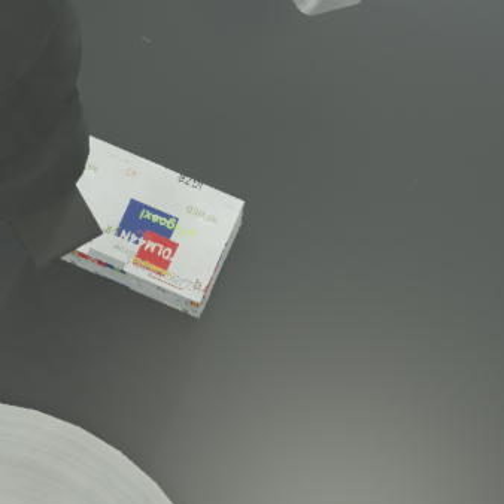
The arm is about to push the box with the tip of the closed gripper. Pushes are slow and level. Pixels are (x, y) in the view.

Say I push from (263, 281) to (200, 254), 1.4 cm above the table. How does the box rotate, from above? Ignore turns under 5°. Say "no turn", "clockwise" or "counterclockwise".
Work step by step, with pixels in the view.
In the view, it goes mostly left.
The center of mass is at (137, 226). Projected to the push's height, it's at (138, 230).
The push's line passes through the center of mass.
Pushing left, through the center of mass, slides it with almost no turn.
Answer: no turn
